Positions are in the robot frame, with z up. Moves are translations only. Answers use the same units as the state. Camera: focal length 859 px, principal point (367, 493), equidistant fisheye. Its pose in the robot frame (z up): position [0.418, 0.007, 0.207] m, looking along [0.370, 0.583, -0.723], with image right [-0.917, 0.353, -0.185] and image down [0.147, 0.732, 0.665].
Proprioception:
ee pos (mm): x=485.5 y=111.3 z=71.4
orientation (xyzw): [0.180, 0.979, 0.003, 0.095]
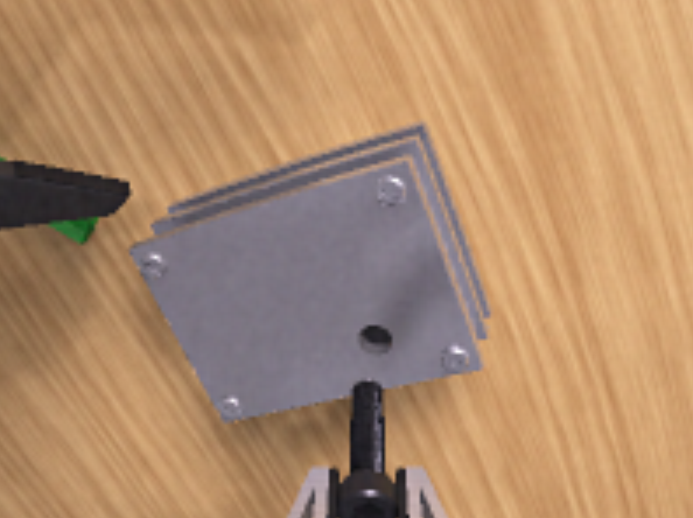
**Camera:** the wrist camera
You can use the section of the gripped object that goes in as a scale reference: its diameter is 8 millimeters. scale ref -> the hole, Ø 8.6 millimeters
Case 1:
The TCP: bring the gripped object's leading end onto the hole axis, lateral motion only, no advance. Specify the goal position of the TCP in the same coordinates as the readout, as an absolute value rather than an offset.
x=482.2 y=102.9 z=71.4

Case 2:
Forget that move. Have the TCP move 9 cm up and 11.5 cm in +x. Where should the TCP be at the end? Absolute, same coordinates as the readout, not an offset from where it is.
x=600.5 y=111.3 z=161.4
